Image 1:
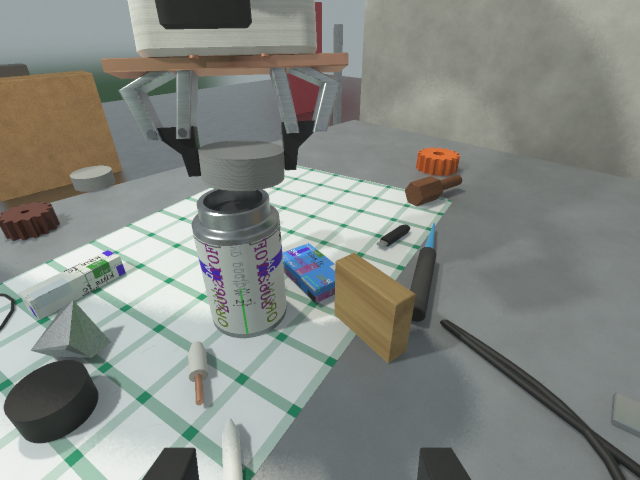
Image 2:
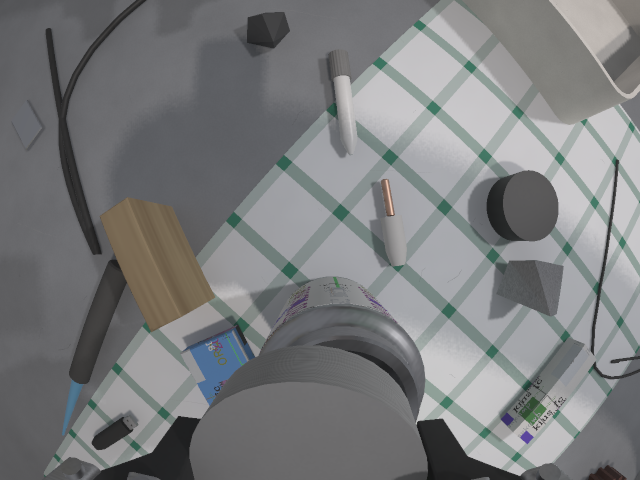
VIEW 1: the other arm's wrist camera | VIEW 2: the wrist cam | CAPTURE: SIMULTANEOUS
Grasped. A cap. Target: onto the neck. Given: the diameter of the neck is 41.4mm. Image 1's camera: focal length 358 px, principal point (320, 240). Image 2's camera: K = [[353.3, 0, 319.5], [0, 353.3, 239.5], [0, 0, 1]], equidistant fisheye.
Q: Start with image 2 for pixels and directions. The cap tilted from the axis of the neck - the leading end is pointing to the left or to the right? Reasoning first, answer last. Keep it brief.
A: Leading end at (312, 434)
10 mm back along its center line: (308, 462)
If it were straight, that would be at (311, 459)
The difference has a component of 3.1 px to the left
At about 4.99 px/mm, that's 3.1 / 4.99 = 0.6 mm
Its rear end leans asin(0.6 / 10) = 3° that way, so its leading end points to the right
Answer: right

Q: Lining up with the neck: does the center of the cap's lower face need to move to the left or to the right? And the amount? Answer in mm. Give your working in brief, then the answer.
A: Leading end at (312, 434), neck at (342, 411)
Gap along the axis ≈ 11.8 mm
Pushed straight on, it lands at (313, 411)
Its miss has a component of 29.4 px to the left
Scale that way ≈ 3.92 px/mm
Offset = 29.4 / 3.92 = 7.5 mm
Answer: 7.5 mm right

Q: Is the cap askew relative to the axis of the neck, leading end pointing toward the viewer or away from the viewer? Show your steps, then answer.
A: Leading end at (312, 434)
10 mm back along its center line: (308, 462)
If it were straight, that would be at (311, 459)
The difference has a component of 2.9 px away from the viewer
At about 3.78 px/mm, that's 2.9 / 3.78 = 0.8 mm
Its rear end leans asin(0.8 / 10) = 5° that way, so its leading end points toward the viewer
Answer: toward

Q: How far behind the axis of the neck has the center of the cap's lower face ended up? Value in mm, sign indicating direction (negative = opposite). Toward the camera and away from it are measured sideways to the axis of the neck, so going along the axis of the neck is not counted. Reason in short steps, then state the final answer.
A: Image 2: leading end at (312, 434), neck at (342, 411)
Image 1: leading end at (243, 178), neck at (233, 198)
Let g be the gap along the axis, d the offset away from image 2's camera, and s the offset to the right in image 2
s ≈ -7.5 mm
In image 2 it looks 4.7 mm out along the axis: 0.48 g + 0.88 d + 0.07 s = 4.7
In image 1 it looks 10.5 mm out along the axis: 0.91 g + 0.41 d + 0.02 s = 10.5
Solving: g = 12.0 mm, d = -0.6 mm
Answer: -0.6
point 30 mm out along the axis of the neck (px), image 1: (225, 147)
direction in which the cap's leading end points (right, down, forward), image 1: [-0.04, 0.89, 0.45]
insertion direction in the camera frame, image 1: [0.01, 0.85, 0.53]
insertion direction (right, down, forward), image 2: [0.00, -0.01, 1.00]
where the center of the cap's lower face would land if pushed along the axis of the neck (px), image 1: (246, 197)
